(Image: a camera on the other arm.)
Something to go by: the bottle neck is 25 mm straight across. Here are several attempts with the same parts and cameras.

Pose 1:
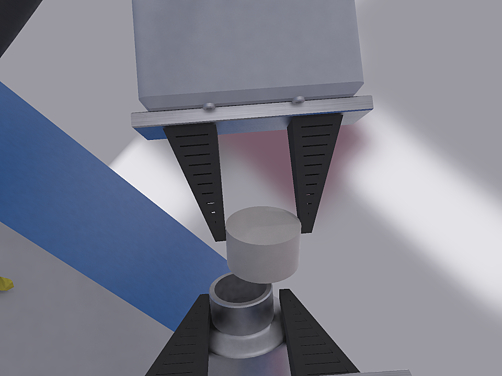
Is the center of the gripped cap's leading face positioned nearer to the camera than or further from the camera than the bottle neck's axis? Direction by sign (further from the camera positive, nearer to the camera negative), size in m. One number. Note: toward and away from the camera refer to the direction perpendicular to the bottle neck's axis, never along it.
0.0131
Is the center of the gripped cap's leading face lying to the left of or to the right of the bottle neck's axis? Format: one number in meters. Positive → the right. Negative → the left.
0.0098
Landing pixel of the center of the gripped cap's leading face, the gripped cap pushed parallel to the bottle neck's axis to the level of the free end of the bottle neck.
(263, 267)

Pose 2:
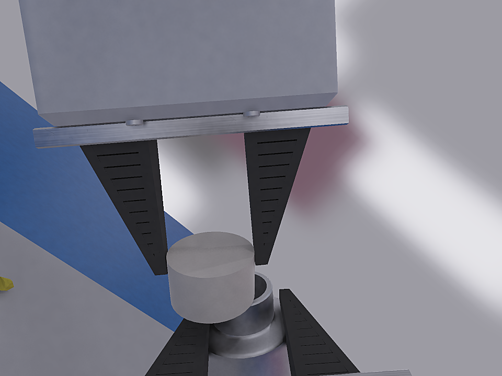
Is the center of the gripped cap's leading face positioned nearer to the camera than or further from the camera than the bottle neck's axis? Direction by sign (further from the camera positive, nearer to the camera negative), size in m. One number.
-0.0071
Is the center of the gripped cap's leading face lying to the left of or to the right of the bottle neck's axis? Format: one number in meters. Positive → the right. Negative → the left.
-0.0106
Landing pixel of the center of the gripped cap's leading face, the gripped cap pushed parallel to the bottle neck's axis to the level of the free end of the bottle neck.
(213, 301)

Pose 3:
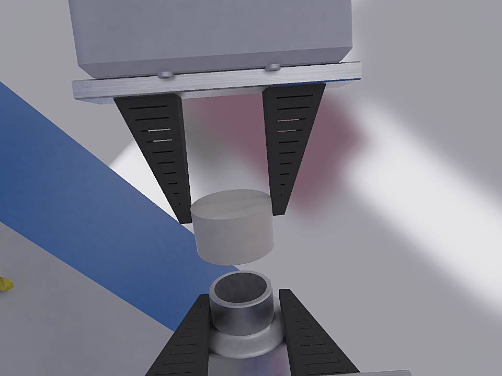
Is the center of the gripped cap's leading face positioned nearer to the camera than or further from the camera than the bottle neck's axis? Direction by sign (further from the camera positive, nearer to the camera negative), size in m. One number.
0.0051
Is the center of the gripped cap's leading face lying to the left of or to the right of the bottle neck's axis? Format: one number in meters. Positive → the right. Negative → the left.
-0.0003
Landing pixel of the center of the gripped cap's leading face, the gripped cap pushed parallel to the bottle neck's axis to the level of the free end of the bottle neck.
(239, 279)

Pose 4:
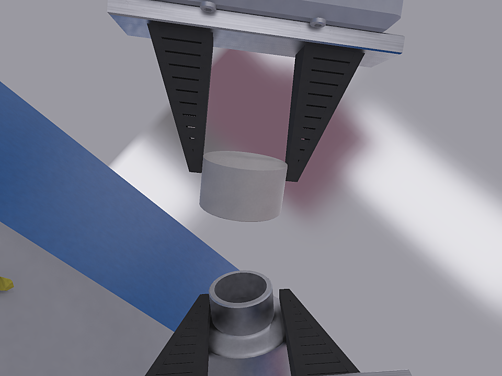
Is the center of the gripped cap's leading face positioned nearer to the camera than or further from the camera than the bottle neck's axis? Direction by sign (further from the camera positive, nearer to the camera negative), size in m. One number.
0.0037
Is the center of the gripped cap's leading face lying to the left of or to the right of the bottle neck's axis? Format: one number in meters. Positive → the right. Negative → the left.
0.0024
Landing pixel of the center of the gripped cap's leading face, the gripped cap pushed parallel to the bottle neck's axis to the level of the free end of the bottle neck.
(246, 280)

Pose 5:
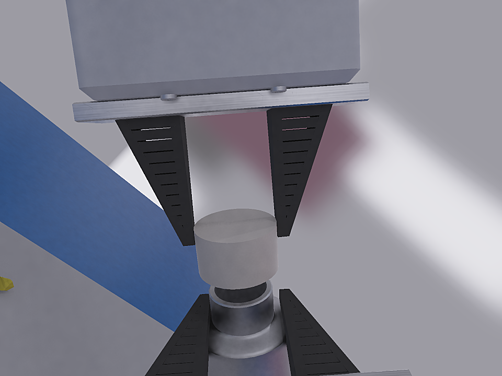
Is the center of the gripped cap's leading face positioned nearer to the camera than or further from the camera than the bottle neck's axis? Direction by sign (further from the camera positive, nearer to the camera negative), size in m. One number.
0.0000
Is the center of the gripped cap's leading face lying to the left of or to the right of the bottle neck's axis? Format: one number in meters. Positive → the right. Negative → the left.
0.0000
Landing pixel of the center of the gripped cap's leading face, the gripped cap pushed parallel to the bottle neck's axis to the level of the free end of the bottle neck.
(240, 286)

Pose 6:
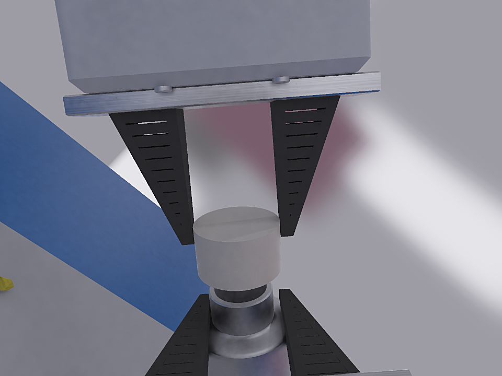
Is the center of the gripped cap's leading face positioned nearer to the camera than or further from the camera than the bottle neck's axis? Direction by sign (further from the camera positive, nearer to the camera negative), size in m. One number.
-0.0055
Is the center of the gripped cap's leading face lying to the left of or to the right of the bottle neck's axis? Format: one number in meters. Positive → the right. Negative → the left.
0.0003
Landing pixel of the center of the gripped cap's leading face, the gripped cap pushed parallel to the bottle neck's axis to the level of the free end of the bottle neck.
(242, 294)

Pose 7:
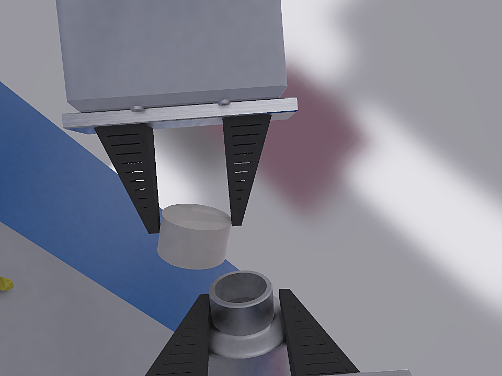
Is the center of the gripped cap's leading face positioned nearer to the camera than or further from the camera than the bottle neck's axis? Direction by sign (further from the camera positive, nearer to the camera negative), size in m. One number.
0.0262
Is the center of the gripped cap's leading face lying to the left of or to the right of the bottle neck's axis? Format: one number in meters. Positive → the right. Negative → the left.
-0.0184
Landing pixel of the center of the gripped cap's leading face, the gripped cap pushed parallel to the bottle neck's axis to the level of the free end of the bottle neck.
(192, 260)

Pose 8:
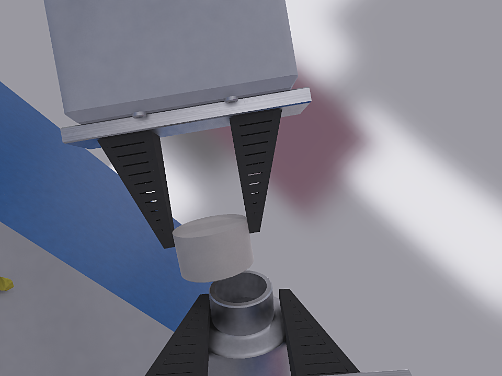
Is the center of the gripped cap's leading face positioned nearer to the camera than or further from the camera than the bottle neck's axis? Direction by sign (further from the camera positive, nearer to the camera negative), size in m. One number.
0.0108
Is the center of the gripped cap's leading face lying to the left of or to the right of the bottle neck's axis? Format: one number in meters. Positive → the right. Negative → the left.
-0.0083
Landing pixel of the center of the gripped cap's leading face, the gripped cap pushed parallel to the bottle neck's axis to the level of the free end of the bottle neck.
(218, 274)
